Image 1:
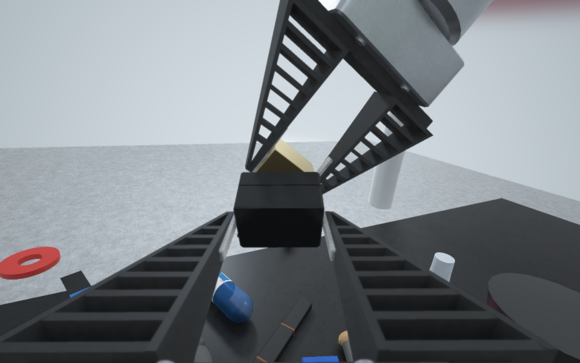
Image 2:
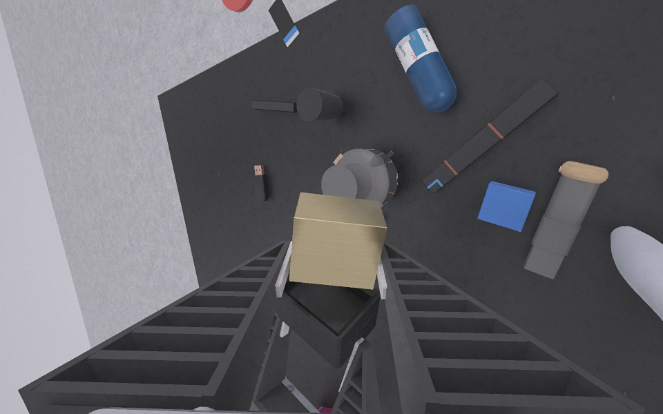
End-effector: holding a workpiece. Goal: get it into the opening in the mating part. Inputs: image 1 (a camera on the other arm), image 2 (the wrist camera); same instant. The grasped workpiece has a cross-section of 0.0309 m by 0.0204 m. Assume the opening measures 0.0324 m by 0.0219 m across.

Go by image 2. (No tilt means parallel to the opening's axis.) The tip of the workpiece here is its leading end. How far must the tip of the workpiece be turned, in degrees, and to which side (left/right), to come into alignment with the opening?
7 degrees, right
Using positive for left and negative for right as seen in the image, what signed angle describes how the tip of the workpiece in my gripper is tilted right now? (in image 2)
7°
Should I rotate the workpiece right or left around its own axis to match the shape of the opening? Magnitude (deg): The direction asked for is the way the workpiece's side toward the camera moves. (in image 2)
Left, 40°
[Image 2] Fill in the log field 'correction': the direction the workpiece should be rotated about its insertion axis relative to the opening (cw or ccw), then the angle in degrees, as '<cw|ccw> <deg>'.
cw 40
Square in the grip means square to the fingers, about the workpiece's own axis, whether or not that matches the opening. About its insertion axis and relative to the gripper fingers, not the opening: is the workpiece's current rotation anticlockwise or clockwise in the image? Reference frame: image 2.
anticlockwise
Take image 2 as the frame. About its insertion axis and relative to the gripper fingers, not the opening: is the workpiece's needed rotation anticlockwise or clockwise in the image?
clockwise
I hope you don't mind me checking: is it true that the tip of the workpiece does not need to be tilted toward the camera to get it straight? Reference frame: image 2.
Yes
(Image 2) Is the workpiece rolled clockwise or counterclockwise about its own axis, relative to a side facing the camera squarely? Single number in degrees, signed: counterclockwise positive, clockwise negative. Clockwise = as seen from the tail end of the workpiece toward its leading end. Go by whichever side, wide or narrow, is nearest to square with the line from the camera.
5
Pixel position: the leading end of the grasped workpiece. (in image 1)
(285, 178)
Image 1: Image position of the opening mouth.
(280, 193)
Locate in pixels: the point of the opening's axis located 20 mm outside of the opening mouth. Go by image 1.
(281, 170)
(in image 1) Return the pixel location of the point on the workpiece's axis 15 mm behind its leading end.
(284, 168)
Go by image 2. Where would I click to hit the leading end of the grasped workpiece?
(331, 268)
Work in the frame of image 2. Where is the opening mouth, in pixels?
(325, 288)
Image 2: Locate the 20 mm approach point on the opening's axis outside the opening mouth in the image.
(324, 256)
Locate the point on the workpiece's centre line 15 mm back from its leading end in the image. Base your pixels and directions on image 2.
(336, 236)
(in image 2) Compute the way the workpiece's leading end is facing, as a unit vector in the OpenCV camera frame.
[-0.12, 0.89, 0.45]
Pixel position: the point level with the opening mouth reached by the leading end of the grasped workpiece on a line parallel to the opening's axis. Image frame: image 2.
(331, 289)
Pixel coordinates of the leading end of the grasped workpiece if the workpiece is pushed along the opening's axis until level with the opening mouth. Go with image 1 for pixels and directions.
(285, 195)
